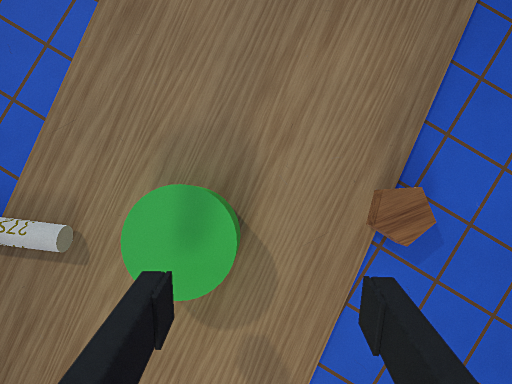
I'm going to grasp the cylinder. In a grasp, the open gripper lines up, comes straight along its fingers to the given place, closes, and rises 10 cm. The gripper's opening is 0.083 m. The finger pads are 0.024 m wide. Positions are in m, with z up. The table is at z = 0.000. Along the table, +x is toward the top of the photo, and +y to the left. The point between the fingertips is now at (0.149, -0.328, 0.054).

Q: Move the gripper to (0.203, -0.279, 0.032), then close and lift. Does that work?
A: No.

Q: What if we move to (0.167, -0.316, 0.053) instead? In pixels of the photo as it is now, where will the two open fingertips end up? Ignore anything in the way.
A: (145, 253) and (331, 257)

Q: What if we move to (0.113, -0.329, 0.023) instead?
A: (190, 343) and (344, 347)

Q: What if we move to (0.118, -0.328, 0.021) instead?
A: (189, 332) and (341, 337)

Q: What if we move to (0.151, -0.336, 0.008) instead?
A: (208, 267) and (349, 270)

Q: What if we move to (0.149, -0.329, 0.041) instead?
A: (181, 286) and (353, 291)
